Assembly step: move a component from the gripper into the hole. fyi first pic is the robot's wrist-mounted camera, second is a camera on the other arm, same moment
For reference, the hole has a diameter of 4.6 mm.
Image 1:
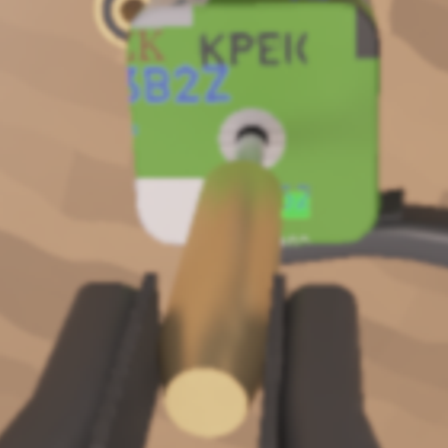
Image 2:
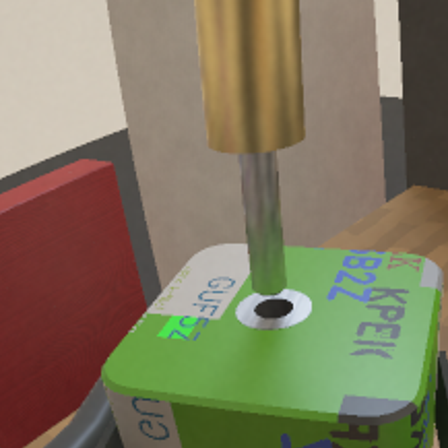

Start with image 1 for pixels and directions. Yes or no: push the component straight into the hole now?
Yes. It's lined up and straight, so guide it straight in.
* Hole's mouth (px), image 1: (252, 140)
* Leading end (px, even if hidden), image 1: (251, 147)
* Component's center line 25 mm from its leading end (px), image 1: (237, 224)
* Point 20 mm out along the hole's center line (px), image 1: (241, 198)
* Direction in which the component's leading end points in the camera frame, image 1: [0.01, -0.37, 0.93]
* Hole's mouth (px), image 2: (273, 308)
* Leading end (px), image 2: (270, 290)
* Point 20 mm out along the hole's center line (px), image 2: (257, 142)
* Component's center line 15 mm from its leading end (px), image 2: (258, 165)
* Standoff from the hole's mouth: 2 mm
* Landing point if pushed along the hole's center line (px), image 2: (272, 308)
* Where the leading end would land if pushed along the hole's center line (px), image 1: (252, 141)
